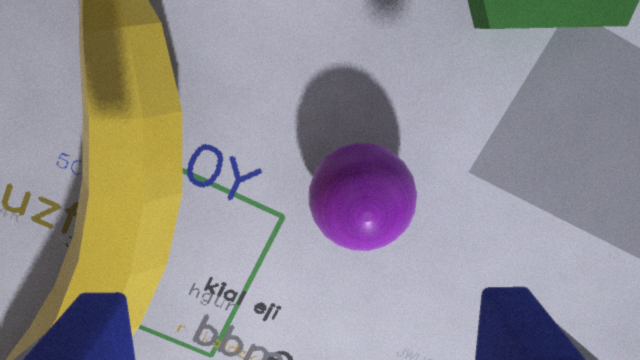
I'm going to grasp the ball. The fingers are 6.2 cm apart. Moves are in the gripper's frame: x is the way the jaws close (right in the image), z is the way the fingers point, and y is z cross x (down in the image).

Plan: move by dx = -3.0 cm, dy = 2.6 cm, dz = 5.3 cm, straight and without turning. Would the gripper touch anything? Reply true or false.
true
